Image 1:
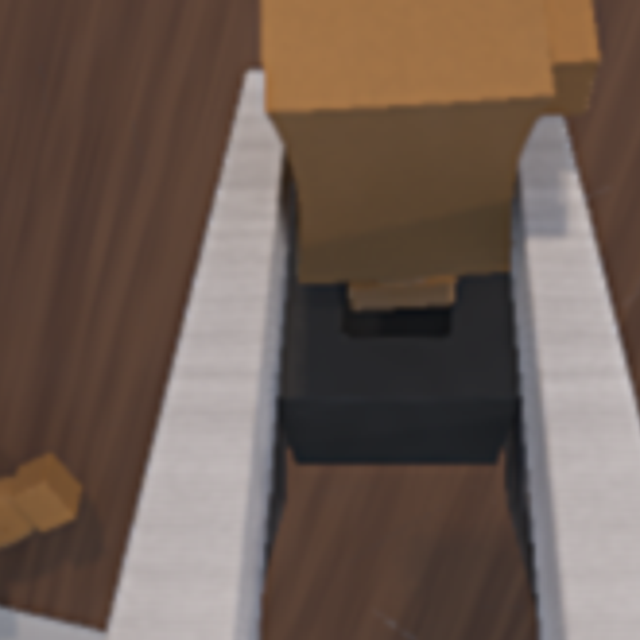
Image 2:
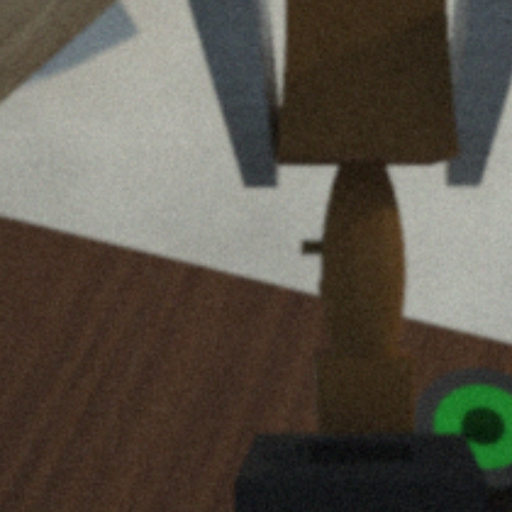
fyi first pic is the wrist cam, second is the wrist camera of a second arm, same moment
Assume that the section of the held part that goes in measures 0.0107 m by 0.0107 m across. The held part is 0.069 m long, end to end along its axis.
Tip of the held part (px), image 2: (362, 425)
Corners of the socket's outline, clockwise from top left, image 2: (310, 443), (409, 442), (413, 463), (306, 463)
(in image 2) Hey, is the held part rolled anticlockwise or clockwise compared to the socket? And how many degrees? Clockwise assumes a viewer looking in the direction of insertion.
4° anticlockwise
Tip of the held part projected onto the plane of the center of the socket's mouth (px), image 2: (363, 449)
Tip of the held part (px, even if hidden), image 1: (398, 260)
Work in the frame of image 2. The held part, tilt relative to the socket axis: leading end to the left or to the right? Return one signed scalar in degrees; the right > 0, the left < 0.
0
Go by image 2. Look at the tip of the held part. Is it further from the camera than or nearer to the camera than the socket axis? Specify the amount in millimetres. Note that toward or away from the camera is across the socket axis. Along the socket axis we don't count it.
2 mm further
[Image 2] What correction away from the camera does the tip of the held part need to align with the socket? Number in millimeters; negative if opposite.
-2
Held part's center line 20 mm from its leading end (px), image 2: (362, 249)
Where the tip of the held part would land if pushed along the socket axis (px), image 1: (398, 268)
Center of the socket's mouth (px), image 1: (395, 286)
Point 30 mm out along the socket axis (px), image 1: (395, 192)
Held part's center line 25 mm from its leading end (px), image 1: (398, 180)
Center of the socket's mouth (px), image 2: (360, 452)
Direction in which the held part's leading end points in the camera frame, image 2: [0.01, 1.00, 0.08]
